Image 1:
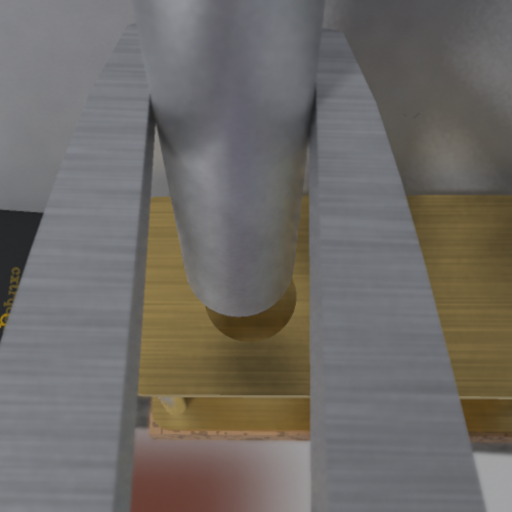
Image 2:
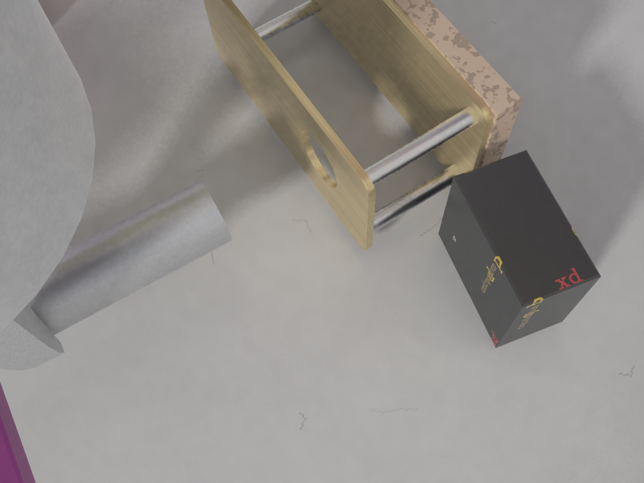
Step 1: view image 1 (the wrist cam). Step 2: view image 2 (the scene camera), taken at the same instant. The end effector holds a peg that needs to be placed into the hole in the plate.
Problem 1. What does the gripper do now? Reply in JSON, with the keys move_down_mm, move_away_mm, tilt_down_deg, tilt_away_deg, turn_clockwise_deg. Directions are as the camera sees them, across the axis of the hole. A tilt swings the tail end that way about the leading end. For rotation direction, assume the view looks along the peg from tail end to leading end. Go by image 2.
{"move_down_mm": 2.1, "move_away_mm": 4.1, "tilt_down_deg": 2, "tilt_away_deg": -1, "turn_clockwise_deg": 0}
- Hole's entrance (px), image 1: (250, 295)
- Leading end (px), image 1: (239, 263)
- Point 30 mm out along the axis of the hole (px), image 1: (241, 243)
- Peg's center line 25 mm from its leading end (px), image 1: (237, 205)
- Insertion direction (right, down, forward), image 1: [0.05, 0.47, 0.88]
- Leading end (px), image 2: (216, 210)
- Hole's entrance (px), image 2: (318, 159)
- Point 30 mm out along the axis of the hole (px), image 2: (228, 212)
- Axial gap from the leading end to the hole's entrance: 33.0 mm
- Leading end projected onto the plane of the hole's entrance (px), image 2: (318, 151)
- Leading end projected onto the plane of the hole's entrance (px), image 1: (249, 318)
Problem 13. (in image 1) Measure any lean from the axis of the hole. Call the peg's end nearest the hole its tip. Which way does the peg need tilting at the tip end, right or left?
Right
